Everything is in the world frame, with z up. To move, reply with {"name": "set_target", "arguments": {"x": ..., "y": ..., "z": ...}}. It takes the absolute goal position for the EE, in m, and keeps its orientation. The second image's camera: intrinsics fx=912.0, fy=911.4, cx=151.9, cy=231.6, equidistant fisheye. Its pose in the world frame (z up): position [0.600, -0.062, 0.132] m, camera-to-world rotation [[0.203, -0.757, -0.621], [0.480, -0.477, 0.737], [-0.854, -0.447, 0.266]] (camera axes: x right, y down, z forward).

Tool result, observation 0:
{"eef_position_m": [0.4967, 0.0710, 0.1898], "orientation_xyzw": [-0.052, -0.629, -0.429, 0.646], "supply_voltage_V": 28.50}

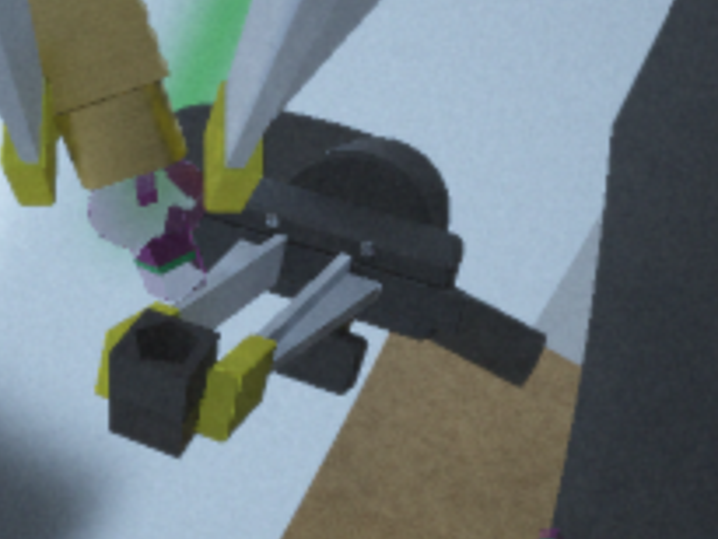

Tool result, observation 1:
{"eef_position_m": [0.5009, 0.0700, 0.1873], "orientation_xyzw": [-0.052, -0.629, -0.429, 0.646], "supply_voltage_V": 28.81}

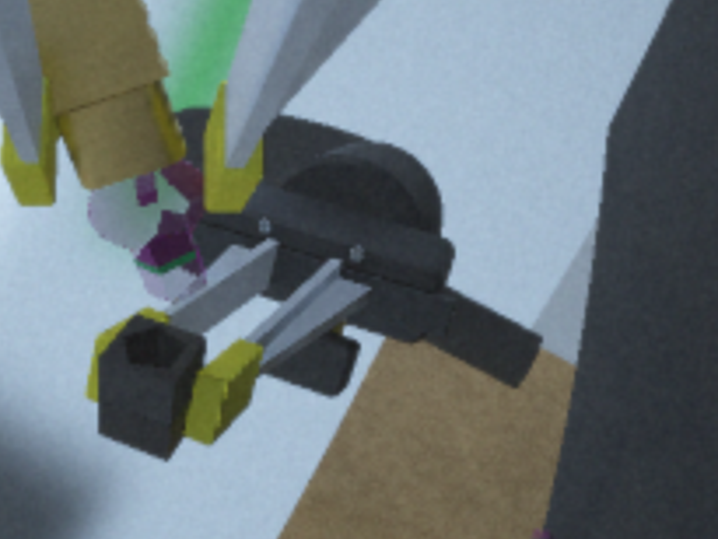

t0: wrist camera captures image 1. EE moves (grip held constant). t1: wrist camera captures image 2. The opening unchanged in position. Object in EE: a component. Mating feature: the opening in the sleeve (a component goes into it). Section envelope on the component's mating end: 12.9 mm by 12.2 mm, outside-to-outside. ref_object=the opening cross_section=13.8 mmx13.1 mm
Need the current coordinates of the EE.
[0.5009, 0.0700, 0.1873]
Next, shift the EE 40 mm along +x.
{"name": "set_target", "arguments": {"x": 0.5409, "y": 0.0700, "z": 0.1873}}
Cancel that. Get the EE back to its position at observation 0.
{"name": "set_target", "arguments": {"x": 0.4967, "y": 0.0710, "z": 0.1898}}
